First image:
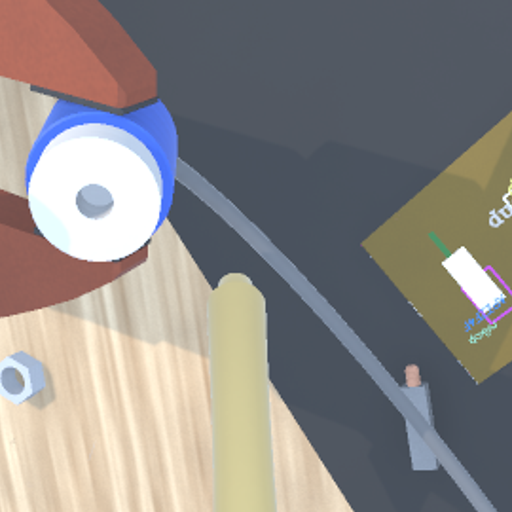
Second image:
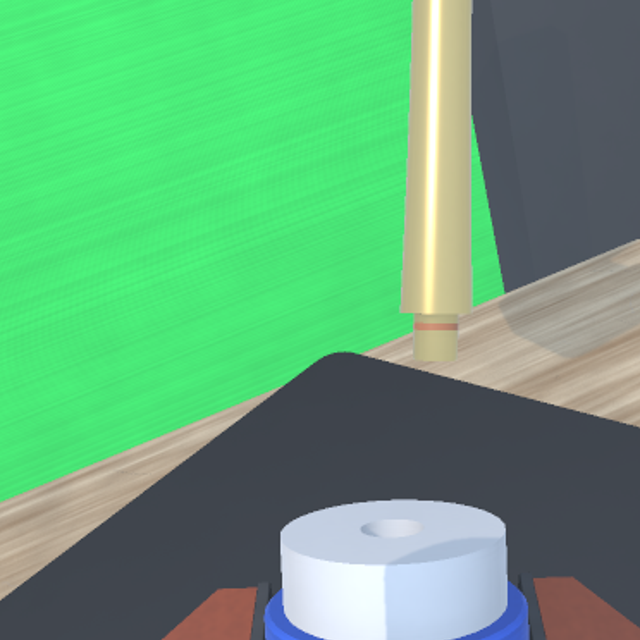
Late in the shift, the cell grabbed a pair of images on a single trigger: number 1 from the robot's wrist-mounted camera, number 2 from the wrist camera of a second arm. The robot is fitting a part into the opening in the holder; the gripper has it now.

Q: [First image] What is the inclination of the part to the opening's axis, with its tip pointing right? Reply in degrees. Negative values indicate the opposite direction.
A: -1

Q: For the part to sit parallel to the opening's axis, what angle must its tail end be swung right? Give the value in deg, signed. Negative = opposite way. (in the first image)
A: -1

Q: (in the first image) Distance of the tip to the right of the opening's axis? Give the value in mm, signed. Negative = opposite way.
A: 19.3

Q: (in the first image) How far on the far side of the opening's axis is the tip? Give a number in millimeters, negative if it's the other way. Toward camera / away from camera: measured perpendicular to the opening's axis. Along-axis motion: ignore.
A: 4.1

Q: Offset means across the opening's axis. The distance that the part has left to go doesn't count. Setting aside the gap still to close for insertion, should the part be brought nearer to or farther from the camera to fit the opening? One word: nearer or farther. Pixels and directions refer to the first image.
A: nearer

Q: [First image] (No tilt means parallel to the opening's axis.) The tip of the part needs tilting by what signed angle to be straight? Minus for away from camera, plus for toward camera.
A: -3°

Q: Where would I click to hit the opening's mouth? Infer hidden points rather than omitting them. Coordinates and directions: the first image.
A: (94, 201)

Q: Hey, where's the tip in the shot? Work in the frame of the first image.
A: (235, 287)

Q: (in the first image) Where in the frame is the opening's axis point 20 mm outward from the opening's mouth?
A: (74, 269)

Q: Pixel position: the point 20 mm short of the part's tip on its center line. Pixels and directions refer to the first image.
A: (239, 382)

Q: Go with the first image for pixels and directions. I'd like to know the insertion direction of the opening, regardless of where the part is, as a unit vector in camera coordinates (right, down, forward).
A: [-0.01, -0.55, 0.83]

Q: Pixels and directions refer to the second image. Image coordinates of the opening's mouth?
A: (392, 528)

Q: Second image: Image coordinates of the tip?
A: (435, 359)

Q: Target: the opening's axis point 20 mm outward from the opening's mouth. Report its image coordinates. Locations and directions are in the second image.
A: (381, 271)

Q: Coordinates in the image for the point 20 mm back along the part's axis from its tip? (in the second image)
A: (439, 159)

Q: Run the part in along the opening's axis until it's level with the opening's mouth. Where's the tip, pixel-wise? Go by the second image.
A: (439, 473)

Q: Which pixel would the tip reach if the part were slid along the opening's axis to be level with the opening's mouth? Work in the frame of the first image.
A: (233, 248)

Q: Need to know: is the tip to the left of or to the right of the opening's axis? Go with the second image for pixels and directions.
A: right

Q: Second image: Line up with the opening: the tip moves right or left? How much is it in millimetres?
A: 4.3 mm left

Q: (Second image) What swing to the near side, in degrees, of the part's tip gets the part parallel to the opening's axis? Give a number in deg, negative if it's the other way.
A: -1
